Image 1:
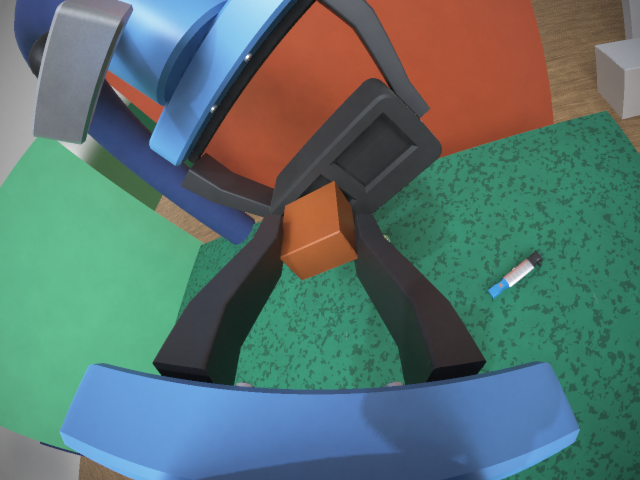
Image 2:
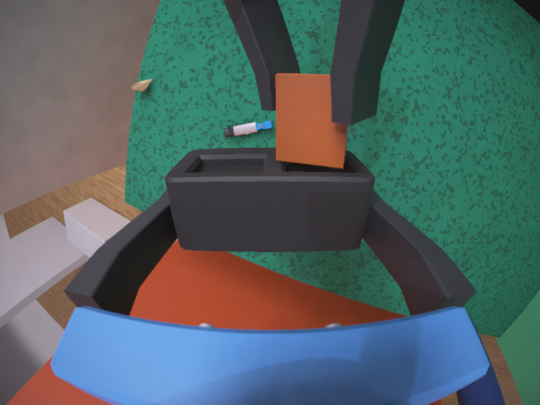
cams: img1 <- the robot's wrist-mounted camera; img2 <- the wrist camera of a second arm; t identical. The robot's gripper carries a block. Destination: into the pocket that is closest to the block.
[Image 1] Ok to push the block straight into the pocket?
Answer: Not yet. Roll the block 19.5° counterclockwise, as seen from its rear end. Shift the block 4.8 mm away from the camera. Then slide it straight in.
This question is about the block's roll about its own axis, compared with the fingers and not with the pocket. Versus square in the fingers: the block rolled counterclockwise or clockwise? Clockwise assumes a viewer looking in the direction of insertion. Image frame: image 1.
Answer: counterclockwise
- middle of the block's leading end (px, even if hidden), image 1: (318, 205)
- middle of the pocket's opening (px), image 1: (317, 209)
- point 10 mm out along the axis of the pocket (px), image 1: (317, 220)
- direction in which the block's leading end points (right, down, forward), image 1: [-0.01, -0.68, 0.73]
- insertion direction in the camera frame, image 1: [-0.01, -0.68, 0.73]
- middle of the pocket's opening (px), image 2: (319, 162)
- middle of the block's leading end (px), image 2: (312, 159)
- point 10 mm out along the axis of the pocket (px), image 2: (320, 142)
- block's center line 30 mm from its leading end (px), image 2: (315, 96)
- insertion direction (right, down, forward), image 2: [0.00, 0.88, 0.48]
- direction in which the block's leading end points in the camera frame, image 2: [0.01, 0.88, 0.48]
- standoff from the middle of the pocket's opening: 2.5 mm
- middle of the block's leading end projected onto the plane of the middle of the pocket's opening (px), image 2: (312, 163)
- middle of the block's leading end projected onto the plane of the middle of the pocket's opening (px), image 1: (318, 202)
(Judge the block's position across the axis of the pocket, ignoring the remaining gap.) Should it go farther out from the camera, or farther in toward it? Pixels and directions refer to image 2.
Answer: Farther out from the camera, 3.4 mm.
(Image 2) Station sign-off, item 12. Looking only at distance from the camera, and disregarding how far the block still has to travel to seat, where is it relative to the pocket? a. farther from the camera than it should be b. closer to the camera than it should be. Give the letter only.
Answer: b
